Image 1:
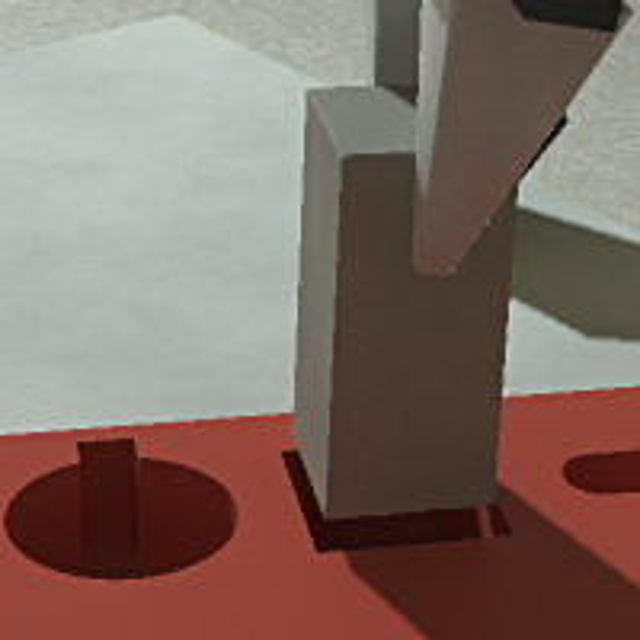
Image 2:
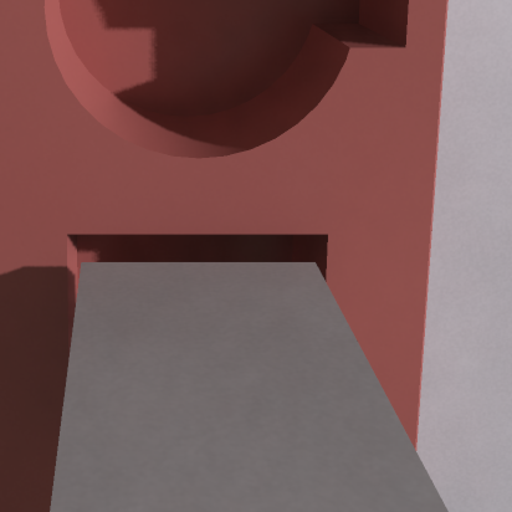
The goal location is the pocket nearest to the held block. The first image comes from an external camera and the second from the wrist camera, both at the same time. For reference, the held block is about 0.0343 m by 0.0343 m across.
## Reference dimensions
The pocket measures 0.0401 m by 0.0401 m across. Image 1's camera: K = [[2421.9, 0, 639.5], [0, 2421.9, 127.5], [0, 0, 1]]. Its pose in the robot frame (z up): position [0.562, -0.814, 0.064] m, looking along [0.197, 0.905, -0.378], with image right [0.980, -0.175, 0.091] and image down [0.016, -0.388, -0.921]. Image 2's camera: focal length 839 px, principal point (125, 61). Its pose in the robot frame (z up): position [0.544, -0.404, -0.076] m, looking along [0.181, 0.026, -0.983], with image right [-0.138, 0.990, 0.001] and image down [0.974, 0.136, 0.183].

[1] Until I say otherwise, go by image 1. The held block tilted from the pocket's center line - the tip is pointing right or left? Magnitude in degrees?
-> 0 degrees
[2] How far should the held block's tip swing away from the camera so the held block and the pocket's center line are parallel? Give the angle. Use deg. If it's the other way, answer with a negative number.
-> 0
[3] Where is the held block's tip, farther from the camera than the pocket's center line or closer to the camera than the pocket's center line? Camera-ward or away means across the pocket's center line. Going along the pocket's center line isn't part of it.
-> Closer
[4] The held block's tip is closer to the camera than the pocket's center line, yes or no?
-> Yes
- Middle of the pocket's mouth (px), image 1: (394, 492)
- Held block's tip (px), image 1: (391, 470)
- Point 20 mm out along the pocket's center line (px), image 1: (399, 406)
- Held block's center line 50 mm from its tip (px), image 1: (404, 249)
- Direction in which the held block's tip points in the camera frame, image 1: [-0.09, 0.92, 0.38]
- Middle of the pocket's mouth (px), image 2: (195, 354)
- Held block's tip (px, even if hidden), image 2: (196, 367)
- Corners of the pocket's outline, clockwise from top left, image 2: (66, 234), (328, 234), (317, 468), (70, 468)
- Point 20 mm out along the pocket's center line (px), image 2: (207, 432)
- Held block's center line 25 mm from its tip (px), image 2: (213, 478)
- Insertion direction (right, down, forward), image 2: [0.00, -0.18, 0.98]
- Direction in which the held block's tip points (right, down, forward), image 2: [0.00, -0.18, 0.98]
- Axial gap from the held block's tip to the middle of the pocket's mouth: 5.5 mm
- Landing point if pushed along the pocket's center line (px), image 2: (193, 348)
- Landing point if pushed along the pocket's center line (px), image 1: (389, 493)
